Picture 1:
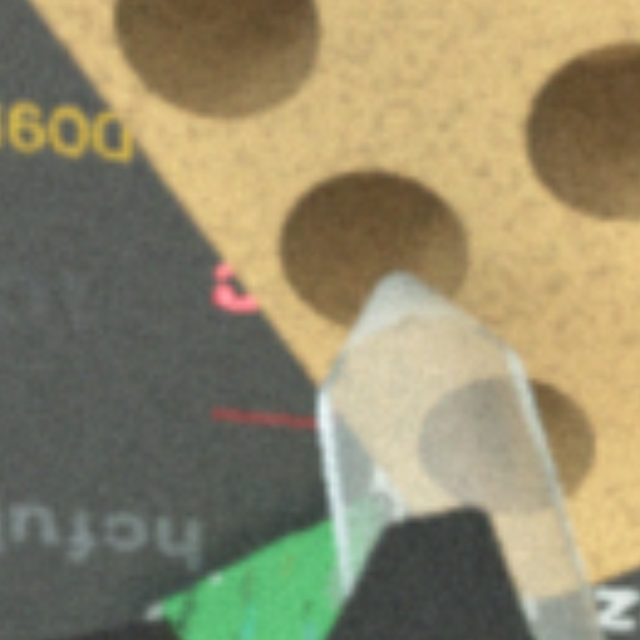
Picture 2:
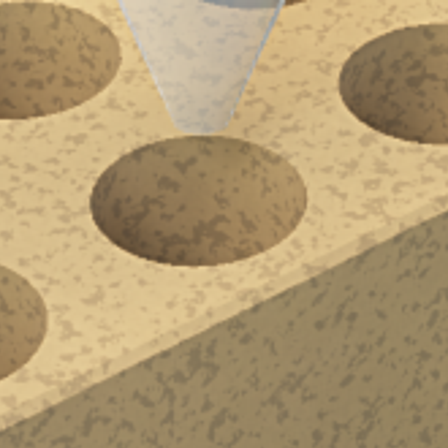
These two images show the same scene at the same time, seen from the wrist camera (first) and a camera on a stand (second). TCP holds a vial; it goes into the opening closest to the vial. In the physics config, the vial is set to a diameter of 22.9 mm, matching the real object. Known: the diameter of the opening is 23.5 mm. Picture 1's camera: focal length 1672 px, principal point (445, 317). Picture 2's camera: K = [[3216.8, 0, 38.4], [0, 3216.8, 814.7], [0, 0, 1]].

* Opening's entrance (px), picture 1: (373, 254)
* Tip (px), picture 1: (399, 293)
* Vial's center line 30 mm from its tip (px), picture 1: (436, 459)
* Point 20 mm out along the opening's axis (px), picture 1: (361, 348)
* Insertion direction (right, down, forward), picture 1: [0.04, -0.56, 0.83]
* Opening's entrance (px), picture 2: (198, 199)
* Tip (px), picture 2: (201, 123)
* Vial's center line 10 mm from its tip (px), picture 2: (201, 34)
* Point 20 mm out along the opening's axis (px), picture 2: (194, 40)
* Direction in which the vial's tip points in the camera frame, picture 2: [0.03, 0.81, 0.59]
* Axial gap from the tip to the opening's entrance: 7.3 mm
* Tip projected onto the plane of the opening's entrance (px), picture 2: (202, 179)
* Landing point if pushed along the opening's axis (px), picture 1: (402, 260)

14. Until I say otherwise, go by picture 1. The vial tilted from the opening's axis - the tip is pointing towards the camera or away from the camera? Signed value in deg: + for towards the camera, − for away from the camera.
1

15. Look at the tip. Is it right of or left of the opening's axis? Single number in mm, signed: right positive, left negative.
3.6

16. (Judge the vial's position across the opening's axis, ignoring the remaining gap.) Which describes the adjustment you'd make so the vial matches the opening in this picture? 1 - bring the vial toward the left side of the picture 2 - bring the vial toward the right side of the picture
1

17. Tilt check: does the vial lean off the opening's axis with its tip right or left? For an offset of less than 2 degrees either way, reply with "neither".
Left

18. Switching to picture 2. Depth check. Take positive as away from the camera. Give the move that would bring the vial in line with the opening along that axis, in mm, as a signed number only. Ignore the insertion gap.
-3.6

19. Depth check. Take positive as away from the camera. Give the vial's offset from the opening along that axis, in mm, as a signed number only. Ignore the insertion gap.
+3.6
